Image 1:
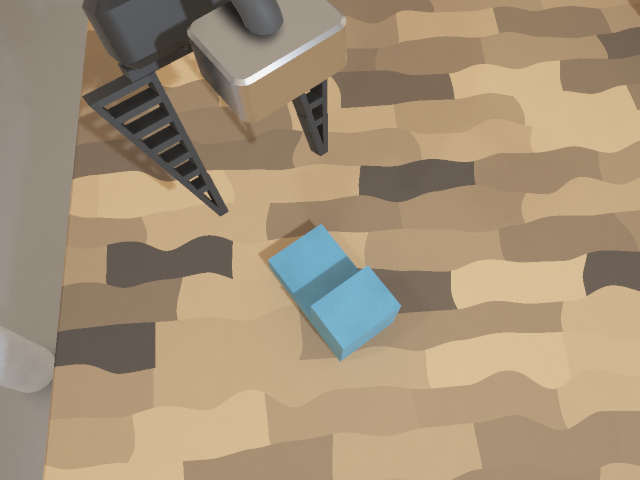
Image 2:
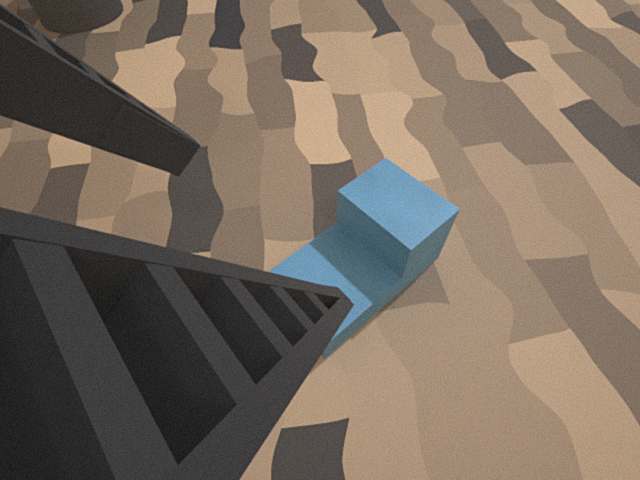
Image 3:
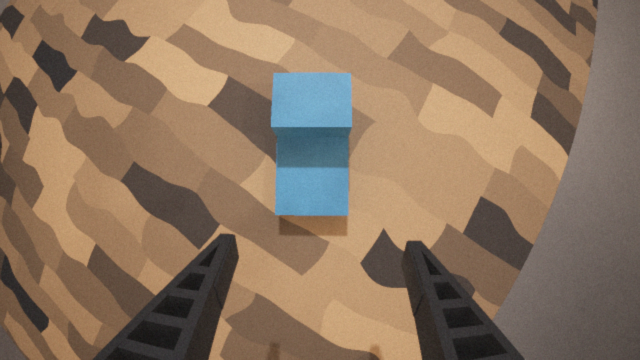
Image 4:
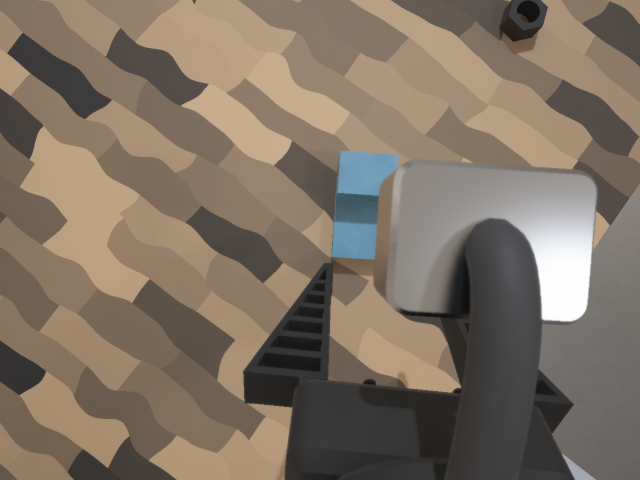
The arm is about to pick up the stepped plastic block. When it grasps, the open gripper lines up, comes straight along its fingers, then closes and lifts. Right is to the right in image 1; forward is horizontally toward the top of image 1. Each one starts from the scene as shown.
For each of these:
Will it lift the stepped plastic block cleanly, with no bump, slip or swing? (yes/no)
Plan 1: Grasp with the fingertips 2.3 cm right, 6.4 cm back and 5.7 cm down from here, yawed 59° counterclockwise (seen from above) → no
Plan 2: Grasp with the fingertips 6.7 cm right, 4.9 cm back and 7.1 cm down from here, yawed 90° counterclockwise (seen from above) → yes
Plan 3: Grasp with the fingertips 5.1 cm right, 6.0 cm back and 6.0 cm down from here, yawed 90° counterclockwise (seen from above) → yes
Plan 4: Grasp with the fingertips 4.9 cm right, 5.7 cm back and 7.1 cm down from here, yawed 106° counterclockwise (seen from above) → yes
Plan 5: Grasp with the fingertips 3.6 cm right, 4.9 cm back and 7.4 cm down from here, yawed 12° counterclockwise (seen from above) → no
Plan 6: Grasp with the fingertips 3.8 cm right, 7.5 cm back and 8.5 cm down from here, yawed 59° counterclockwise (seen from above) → no
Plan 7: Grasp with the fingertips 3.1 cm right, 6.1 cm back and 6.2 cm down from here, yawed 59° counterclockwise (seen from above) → no
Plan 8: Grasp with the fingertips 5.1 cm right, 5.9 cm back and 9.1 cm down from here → yes
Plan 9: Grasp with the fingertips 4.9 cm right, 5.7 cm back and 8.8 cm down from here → yes
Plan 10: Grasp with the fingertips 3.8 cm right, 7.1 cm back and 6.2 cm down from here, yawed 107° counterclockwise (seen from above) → yes
